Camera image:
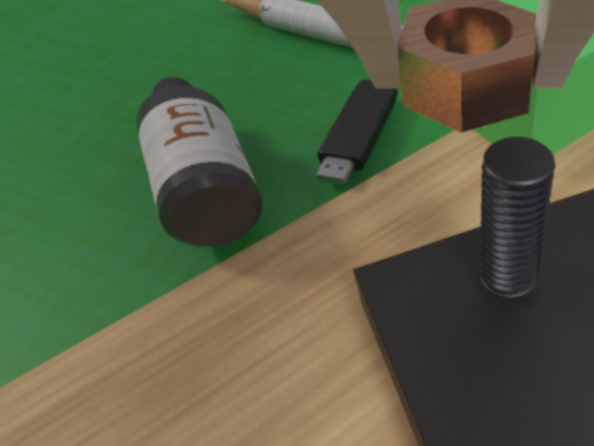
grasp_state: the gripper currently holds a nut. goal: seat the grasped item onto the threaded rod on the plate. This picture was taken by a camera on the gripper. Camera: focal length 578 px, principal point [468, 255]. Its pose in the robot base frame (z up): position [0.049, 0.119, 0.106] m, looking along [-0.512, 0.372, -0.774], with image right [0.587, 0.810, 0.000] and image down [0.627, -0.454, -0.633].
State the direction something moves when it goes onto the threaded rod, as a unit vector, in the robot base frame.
[0.00, 0.00, -1.00]
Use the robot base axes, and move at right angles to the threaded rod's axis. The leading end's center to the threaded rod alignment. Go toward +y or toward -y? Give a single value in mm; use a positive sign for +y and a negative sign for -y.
2
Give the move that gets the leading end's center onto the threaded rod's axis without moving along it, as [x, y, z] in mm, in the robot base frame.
[11.1, 1.8, 0.0]
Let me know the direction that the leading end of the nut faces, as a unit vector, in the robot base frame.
[0.00, 0.00, -1.00]
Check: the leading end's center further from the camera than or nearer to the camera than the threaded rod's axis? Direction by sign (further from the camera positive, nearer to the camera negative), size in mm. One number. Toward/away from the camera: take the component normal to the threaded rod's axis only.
8
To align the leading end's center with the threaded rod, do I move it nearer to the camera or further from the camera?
Nearer
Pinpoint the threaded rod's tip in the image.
[518, 158]
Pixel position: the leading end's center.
[468, 89]
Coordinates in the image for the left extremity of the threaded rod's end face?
[482, 157]
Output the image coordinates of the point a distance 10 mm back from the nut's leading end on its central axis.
[468, 30]
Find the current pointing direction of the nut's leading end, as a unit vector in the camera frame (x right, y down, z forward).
[0.00, 0.63, 0.77]
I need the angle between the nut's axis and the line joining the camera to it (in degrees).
55
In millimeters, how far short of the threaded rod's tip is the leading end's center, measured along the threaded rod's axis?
7 mm
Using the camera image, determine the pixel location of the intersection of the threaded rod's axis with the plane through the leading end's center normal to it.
[522, 121]
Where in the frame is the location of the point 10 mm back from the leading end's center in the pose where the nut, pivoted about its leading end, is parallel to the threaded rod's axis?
[468, 30]
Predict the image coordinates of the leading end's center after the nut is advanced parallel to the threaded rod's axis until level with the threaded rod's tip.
[468, 126]
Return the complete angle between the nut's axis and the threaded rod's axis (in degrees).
0
